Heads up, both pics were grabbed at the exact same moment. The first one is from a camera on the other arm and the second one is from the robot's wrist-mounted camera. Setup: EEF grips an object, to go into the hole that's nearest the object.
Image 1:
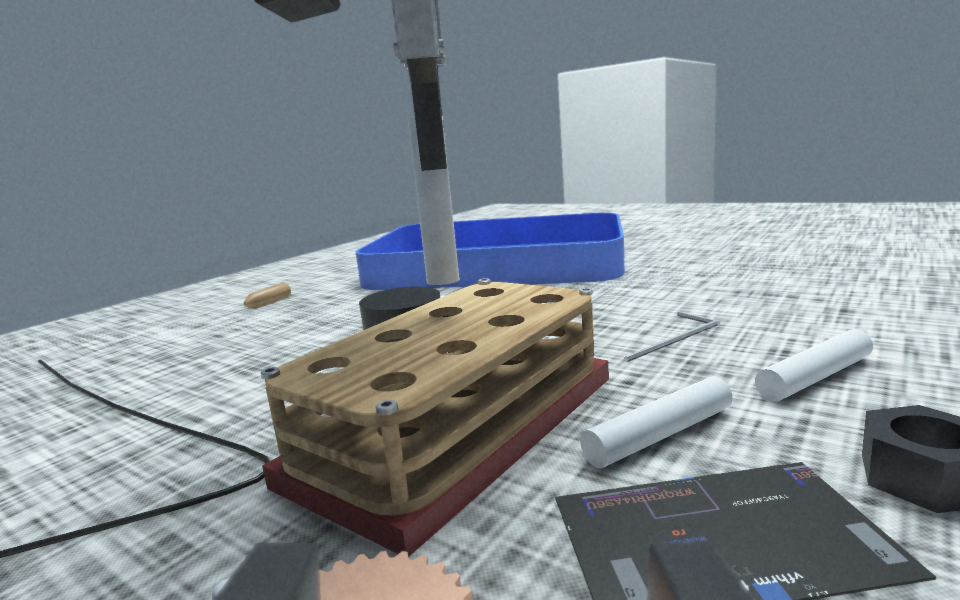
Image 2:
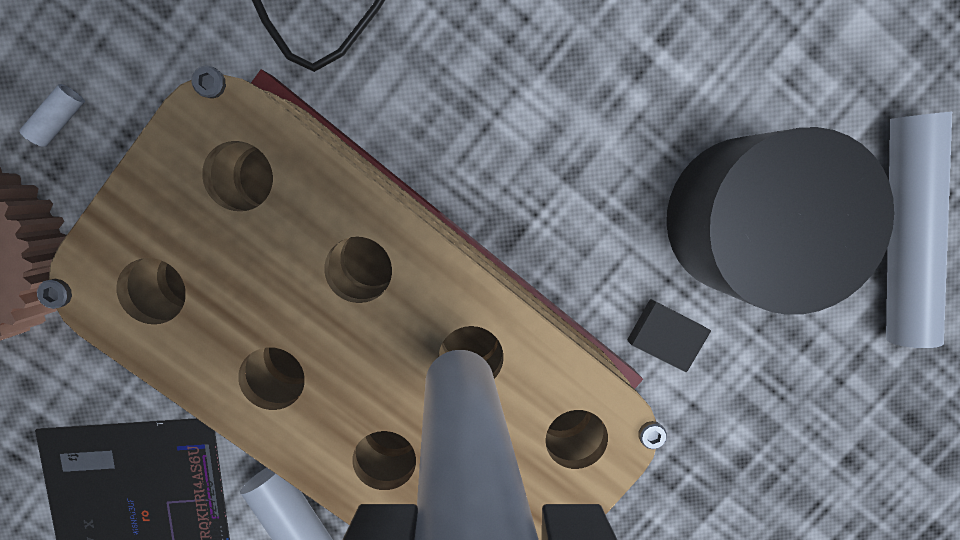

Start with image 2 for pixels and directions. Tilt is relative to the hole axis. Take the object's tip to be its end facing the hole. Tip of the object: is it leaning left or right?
Left.
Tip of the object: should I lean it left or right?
Right.
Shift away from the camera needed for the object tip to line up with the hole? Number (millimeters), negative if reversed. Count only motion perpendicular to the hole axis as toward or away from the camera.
-0.5
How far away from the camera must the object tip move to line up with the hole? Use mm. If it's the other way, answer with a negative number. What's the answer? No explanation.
-0.5
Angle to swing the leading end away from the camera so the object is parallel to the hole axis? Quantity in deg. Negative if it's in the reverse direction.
0
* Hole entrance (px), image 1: (445, 311)
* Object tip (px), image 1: (443, 281)
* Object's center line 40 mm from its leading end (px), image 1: (432, 186)
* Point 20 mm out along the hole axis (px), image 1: (440, 267)
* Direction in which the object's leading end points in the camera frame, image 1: [0.09, 0.97, 0.24]
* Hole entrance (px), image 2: (471, 357)
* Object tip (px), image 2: (459, 382)
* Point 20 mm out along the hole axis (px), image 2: (473, 389)
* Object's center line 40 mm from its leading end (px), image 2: (470, 490)
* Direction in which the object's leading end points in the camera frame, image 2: [-0.07, -0.16, 0.98]
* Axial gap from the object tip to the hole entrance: 14.6 mm
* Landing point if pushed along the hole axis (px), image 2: (459, 359)
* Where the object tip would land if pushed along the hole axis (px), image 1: (446, 313)
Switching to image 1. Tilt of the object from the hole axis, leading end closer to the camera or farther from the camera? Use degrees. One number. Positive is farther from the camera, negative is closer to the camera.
-2
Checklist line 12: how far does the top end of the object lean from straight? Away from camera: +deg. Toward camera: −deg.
2°
